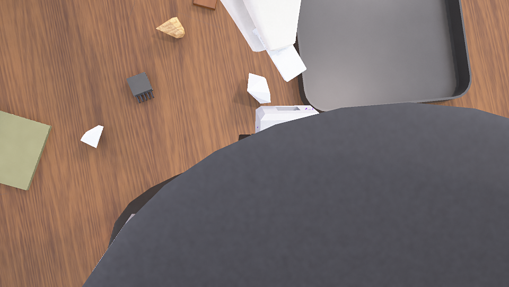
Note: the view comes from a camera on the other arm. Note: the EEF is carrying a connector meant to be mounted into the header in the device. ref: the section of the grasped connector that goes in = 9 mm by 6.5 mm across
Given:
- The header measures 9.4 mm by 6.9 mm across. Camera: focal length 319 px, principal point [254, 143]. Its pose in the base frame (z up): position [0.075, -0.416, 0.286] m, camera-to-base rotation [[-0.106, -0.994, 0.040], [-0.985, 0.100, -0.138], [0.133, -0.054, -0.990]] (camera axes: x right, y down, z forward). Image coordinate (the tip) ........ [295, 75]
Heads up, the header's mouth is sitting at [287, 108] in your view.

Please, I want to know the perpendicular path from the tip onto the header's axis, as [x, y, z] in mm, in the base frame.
[0.2, 2.5, -0.1]
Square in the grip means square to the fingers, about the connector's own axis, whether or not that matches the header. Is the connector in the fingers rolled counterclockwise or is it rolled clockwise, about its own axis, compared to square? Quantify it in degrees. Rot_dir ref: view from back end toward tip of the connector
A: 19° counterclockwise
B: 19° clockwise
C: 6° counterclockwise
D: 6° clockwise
B
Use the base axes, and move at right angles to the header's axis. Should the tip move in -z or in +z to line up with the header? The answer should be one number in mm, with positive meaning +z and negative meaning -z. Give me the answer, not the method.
-0.1
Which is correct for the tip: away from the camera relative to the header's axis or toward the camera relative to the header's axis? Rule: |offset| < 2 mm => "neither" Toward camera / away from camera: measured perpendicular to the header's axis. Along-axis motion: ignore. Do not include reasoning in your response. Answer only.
neither
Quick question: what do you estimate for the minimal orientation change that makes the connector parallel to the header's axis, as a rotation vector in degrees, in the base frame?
[13, -5, -31]
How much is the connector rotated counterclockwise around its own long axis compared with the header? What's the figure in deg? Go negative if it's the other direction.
-1
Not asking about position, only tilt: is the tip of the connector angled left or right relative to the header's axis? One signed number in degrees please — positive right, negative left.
33
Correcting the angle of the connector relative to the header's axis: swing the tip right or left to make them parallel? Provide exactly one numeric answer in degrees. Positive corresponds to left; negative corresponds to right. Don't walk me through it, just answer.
33
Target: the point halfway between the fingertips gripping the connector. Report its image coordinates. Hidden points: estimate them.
[273, 48]
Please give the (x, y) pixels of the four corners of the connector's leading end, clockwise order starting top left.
[284, 80], [303, 67], [306, 69], [287, 82]
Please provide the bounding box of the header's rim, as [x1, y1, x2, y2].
[275, 106, 300, 110]
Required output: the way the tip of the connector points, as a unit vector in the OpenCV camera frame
[0.54, 0.79, 0.29]
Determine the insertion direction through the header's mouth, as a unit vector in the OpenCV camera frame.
[-0.01, 0.94, 0.34]
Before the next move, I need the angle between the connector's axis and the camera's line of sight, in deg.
79
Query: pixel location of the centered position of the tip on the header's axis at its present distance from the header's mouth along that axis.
[289, 75]
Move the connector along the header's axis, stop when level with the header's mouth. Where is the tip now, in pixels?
[293, 108]
